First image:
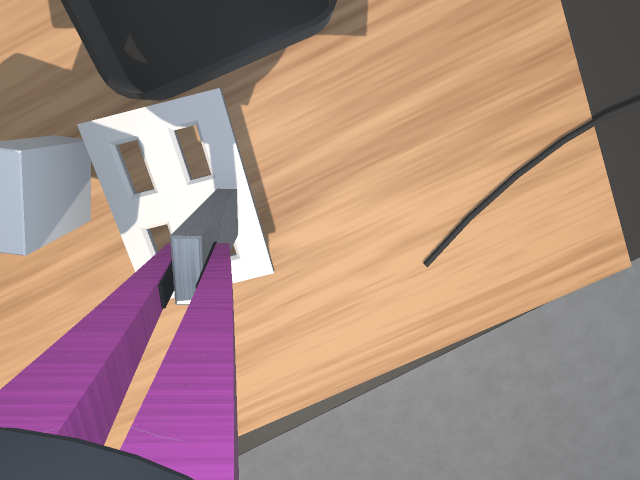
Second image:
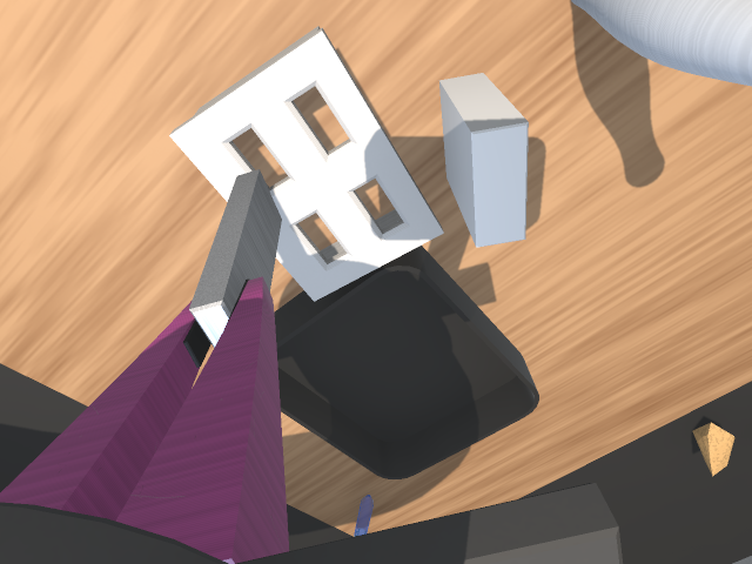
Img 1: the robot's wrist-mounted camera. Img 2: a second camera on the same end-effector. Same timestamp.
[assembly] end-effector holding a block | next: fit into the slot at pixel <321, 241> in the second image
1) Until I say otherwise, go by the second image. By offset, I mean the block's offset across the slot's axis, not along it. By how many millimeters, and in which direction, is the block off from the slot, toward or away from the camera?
16.1 mm toward the camera
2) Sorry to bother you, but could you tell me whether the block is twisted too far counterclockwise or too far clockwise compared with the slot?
Clockwise
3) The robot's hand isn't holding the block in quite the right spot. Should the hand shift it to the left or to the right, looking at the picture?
It should shift it to the right.
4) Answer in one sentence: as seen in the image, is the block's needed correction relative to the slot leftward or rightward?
Its needed correction is rightward.
